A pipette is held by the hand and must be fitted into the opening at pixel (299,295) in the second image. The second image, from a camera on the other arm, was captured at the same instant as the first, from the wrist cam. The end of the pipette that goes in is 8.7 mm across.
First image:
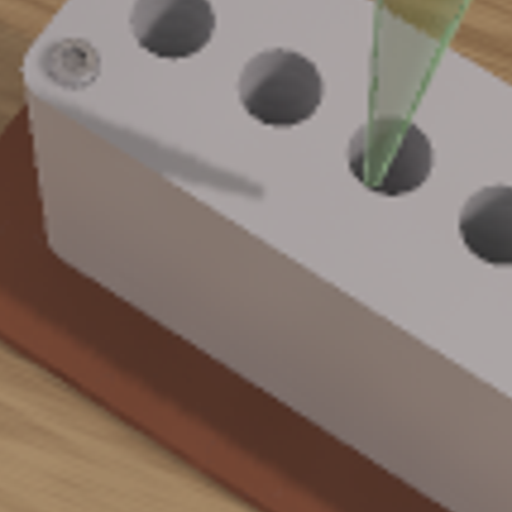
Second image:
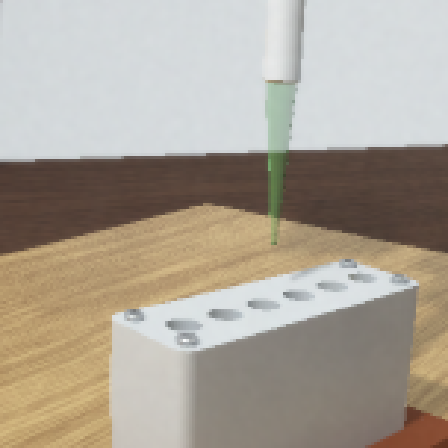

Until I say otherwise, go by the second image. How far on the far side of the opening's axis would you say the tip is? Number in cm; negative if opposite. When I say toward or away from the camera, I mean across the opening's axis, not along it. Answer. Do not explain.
0.6
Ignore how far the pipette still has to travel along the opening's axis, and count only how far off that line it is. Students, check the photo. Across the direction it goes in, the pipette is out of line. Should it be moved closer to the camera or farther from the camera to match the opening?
Closer
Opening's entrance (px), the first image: (390, 155)
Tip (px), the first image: (372, 179)
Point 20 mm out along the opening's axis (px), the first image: (420, 71)
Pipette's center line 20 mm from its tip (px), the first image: (394, 95)
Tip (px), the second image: (274, 243)
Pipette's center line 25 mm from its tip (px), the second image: (277, 159)
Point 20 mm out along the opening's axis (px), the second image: (304, 228)
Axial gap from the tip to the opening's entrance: 1.3 cm
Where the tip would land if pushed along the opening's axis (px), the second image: (271, 287)
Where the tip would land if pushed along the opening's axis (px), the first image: (354, 229)
